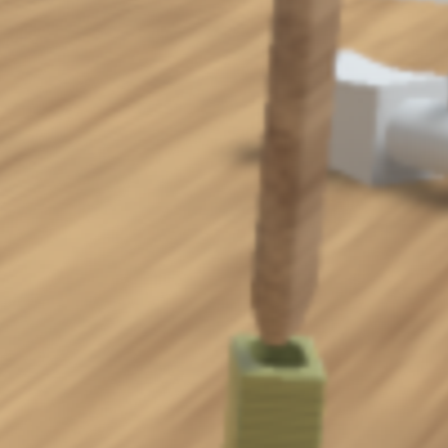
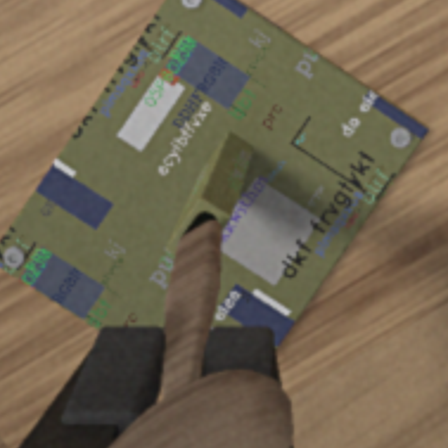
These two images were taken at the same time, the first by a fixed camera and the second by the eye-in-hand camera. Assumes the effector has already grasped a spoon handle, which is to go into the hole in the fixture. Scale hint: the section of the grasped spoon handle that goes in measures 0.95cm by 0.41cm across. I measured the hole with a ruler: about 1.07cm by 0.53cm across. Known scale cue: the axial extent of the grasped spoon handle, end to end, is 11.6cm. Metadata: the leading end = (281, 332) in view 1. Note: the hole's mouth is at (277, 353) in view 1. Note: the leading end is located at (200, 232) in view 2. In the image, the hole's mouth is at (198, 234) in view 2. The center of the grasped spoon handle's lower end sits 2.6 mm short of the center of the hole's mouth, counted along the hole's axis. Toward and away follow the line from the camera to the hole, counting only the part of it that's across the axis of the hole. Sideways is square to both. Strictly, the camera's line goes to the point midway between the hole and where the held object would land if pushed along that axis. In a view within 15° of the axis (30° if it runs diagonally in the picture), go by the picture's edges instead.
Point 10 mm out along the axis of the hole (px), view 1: (285, 250)
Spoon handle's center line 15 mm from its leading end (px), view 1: (293, 186)
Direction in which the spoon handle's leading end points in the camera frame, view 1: [-0.08, 0.90, 0.43]
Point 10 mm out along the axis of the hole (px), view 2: (189, 256)
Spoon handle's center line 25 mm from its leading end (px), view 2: (196, 270)
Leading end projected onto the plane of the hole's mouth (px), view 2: (203, 227)
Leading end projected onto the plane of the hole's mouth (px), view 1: (279, 358)

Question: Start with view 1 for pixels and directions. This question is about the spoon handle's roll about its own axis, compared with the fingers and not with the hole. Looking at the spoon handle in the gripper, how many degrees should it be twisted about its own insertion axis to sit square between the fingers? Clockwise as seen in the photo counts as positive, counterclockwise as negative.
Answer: 29.3°

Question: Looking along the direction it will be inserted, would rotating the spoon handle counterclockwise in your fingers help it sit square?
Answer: No

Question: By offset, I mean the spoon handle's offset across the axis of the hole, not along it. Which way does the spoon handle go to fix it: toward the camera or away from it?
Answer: Away from the camera, 2 mm.

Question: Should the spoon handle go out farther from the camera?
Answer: Yes

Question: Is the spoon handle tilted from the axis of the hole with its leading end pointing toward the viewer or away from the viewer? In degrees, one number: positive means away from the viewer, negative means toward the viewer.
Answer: 12.1

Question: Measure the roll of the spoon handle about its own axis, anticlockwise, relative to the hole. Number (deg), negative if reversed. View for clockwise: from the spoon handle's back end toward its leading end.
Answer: -28.3

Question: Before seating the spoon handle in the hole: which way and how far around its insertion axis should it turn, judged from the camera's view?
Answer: counterclockwise 28.3°

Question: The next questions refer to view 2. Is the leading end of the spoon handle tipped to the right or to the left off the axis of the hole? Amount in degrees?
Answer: Left, 3.7°
